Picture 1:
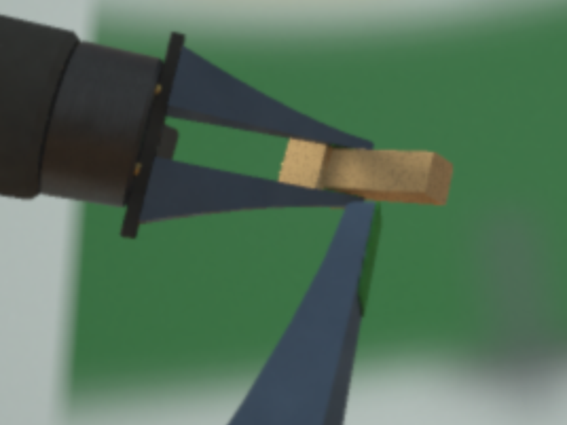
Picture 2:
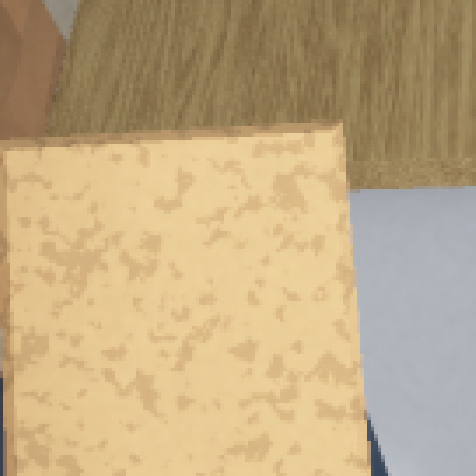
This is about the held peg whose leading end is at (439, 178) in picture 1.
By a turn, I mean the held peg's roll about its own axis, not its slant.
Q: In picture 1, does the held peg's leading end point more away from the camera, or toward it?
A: toward
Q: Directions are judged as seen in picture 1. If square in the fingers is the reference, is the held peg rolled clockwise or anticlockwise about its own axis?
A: clockwise
